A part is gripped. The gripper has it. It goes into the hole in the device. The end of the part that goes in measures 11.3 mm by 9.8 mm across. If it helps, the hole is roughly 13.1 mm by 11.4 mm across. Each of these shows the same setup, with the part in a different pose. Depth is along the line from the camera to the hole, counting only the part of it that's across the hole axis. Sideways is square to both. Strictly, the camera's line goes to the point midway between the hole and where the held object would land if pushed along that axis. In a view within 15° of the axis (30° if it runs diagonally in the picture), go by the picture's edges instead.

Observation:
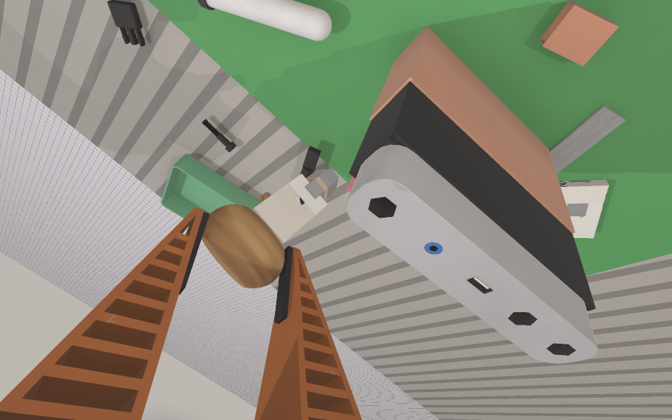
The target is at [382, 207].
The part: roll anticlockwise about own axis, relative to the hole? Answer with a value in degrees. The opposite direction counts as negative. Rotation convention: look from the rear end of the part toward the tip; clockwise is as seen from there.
0

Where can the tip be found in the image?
[331, 176]

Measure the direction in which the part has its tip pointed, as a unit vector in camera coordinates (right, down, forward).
[0.58, -0.52, 0.63]

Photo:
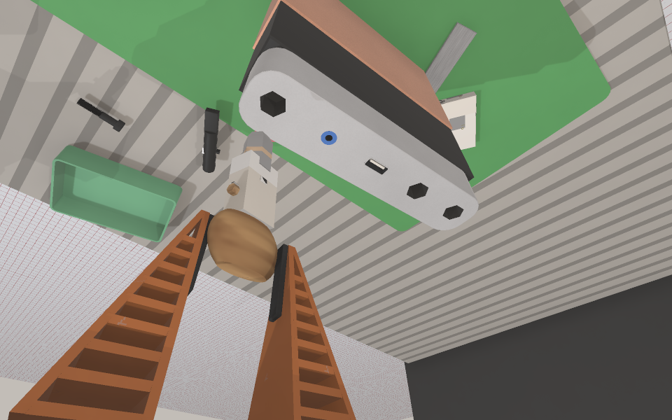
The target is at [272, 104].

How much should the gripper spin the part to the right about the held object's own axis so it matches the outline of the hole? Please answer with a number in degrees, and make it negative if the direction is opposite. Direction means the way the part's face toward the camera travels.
-24

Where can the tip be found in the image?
[259, 137]

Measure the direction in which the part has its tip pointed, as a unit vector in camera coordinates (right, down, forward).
[-0.03, -0.84, 0.54]

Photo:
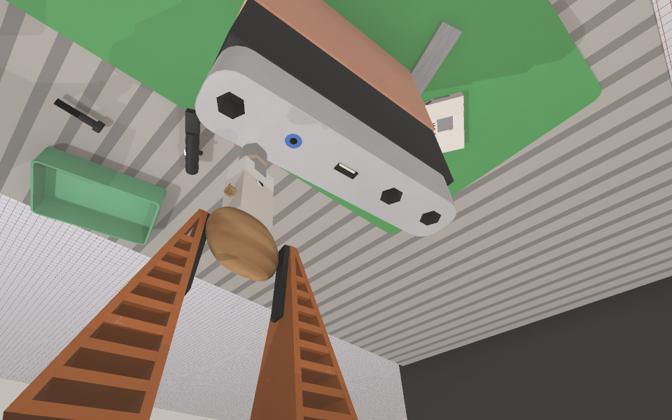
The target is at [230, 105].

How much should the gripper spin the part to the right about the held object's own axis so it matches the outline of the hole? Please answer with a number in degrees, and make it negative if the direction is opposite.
-20

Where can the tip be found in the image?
[253, 149]

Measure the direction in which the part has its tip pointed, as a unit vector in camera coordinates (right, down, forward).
[-0.10, -0.74, 0.66]

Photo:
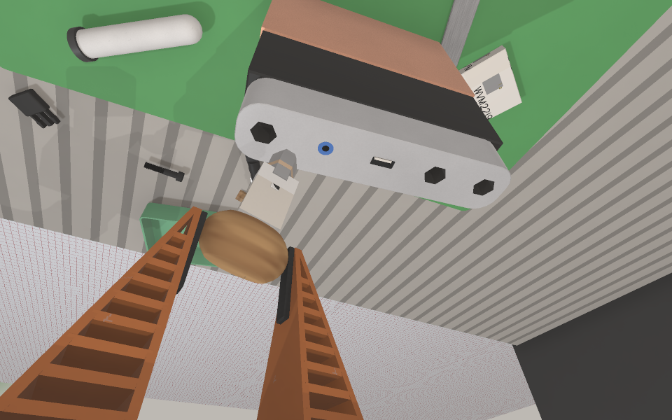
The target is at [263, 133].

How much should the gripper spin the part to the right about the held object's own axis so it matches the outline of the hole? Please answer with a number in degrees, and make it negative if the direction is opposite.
-15

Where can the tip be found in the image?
[287, 156]

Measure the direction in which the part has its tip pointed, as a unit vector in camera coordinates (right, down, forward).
[0.18, -0.70, 0.69]

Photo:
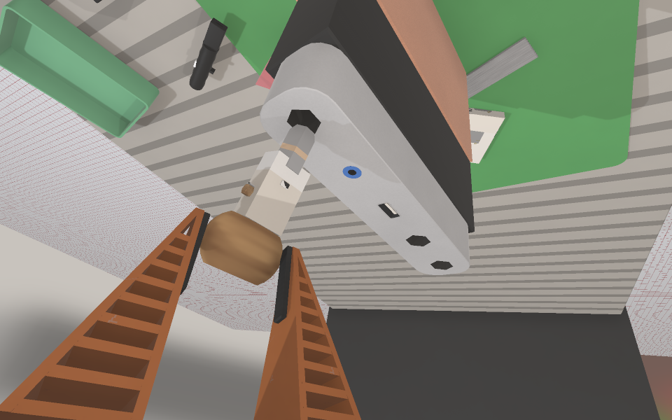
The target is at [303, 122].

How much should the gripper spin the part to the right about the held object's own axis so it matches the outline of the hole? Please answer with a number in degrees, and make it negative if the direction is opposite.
2

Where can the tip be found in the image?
[304, 131]

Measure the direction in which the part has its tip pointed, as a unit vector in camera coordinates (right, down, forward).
[0.39, -0.88, 0.29]

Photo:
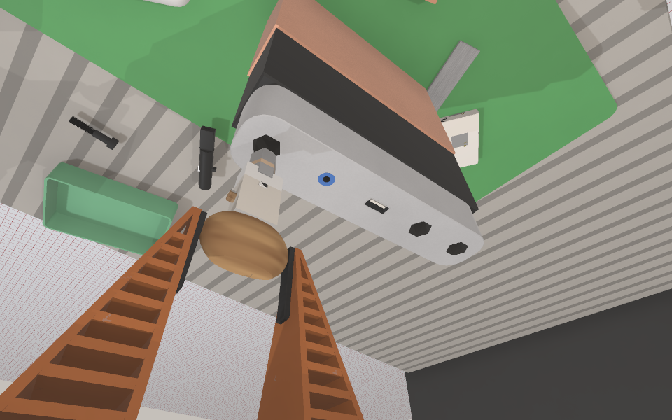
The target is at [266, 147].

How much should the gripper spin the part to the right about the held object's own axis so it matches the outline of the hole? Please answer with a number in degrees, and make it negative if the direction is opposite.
0

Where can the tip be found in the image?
[265, 155]

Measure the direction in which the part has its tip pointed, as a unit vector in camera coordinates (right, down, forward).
[-0.03, -0.71, 0.71]

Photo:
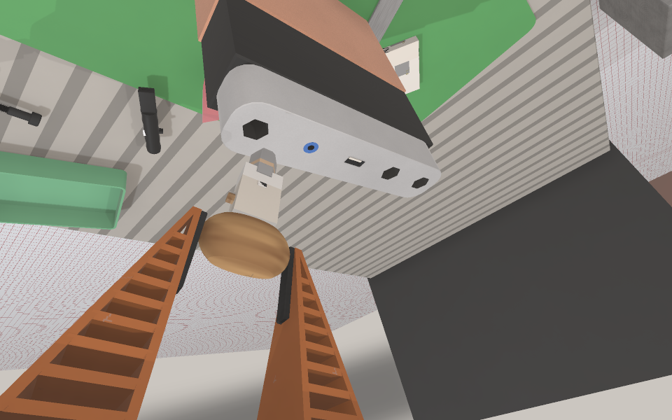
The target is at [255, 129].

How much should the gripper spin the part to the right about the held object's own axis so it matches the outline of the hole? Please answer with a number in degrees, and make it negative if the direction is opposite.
5

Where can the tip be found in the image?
[265, 155]

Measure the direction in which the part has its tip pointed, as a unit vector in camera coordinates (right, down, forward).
[-0.03, -0.71, 0.71]
